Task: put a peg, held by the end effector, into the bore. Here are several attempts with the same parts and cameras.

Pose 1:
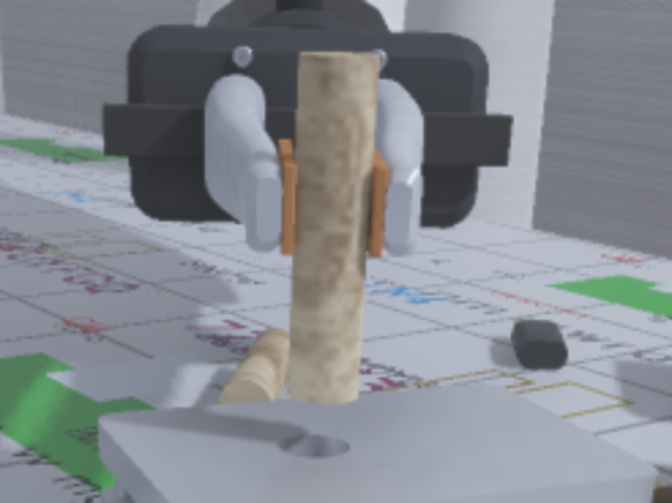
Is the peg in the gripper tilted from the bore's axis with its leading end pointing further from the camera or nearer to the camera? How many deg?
0°

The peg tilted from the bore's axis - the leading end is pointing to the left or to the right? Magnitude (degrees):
0°

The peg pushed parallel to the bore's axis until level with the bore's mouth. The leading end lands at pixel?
(320, 438)

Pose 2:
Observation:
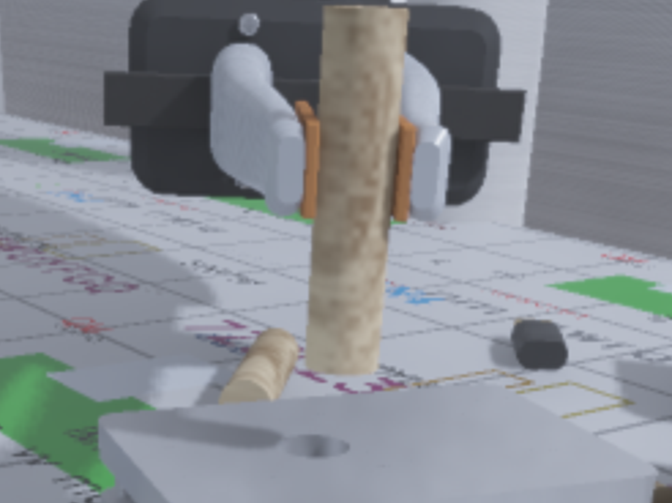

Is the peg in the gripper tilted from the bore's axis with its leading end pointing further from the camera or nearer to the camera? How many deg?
0°

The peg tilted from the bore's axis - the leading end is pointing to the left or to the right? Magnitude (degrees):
left, 1°

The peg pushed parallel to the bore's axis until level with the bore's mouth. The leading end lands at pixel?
(336, 449)

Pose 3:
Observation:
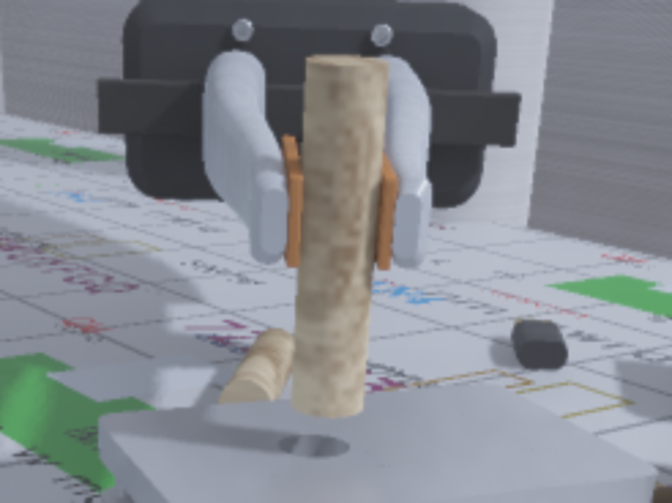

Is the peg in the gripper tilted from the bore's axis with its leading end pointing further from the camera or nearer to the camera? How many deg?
further, 3°

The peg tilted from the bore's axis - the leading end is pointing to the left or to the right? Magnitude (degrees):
left, 1°

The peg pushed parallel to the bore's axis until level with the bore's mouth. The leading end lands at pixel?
(324, 448)

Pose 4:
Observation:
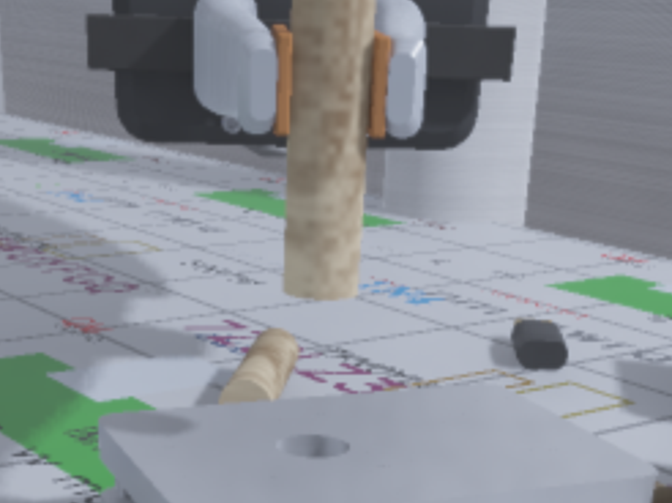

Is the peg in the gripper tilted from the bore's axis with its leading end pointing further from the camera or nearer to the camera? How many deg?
0°

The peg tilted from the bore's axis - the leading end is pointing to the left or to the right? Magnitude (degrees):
0°

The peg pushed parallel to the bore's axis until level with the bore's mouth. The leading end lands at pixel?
(313, 445)

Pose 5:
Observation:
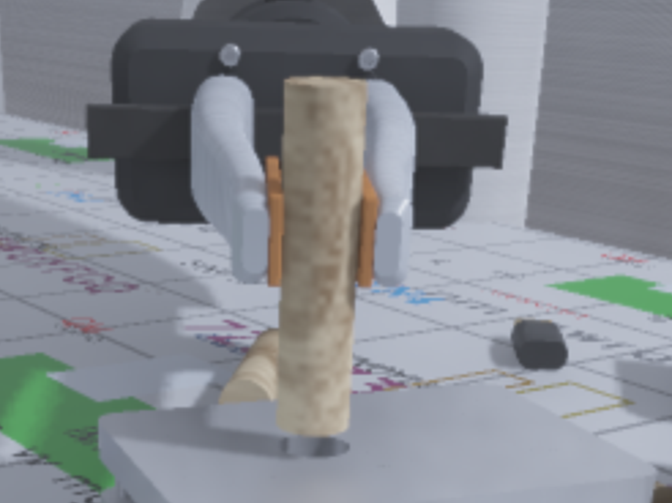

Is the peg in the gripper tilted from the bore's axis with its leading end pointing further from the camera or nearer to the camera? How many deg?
further, 2°

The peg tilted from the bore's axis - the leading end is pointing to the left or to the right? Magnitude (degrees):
0°

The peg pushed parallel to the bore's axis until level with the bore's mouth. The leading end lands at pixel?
(311, 451)

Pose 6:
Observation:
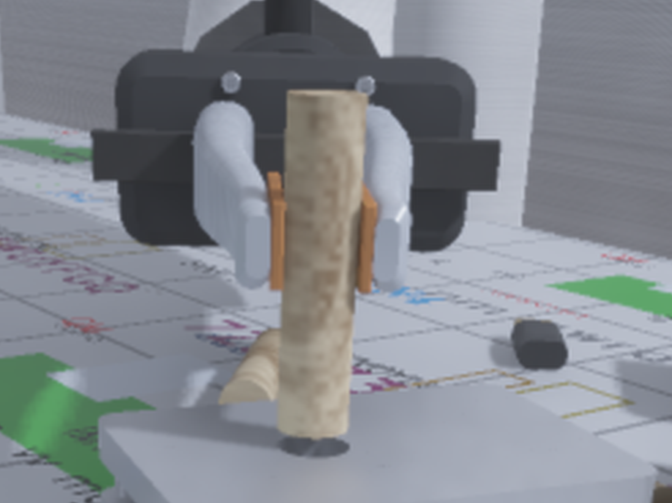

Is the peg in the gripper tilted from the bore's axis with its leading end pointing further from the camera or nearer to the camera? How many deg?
0°

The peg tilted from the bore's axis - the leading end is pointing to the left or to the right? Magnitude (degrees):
0°

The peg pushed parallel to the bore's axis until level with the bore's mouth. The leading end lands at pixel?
(311, 442)

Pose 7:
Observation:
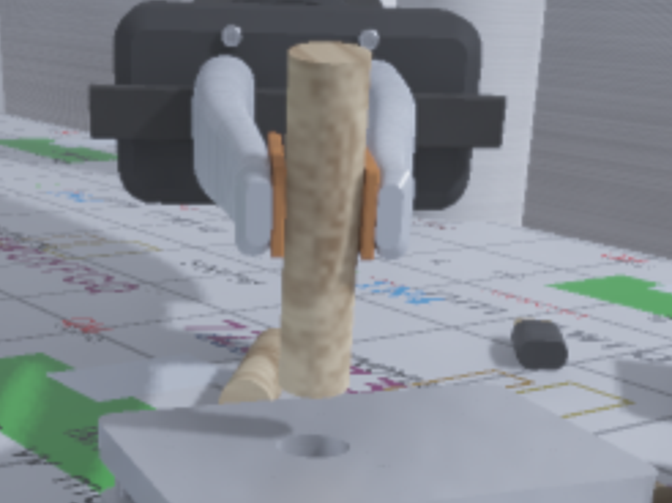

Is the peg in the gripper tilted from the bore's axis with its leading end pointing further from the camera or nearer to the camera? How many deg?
further, 10°

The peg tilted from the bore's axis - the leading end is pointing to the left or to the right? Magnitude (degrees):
0°

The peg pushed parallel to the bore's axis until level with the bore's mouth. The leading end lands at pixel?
(311, 434)

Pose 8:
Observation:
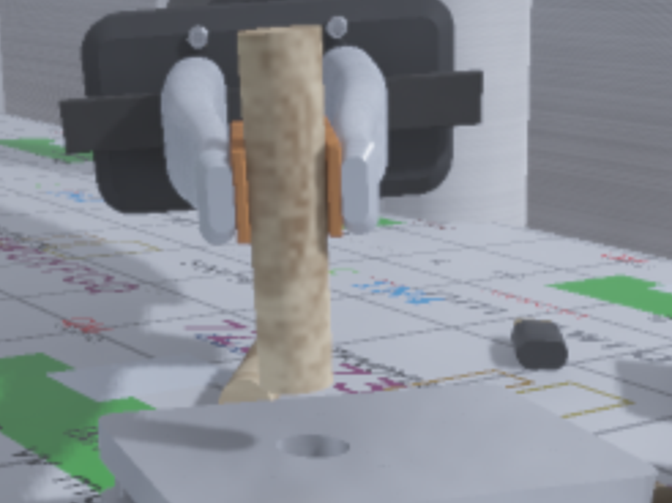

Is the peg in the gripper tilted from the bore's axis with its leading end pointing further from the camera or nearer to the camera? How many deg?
further, 1°

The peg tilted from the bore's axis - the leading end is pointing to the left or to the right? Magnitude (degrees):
right, 5°

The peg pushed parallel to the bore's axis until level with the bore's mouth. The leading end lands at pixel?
(293, 449)
